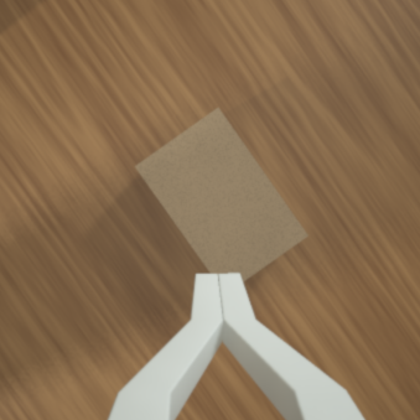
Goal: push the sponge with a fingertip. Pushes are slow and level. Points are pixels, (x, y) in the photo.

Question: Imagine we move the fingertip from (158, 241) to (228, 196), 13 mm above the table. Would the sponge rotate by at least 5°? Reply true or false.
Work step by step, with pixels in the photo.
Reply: In the photo, it goes mostly right.
The center of mass is at (220, 201).
The push's line passes through the center of mass.
Pushing right, through the center of mass, slides it with almost no turn.
Answer: false
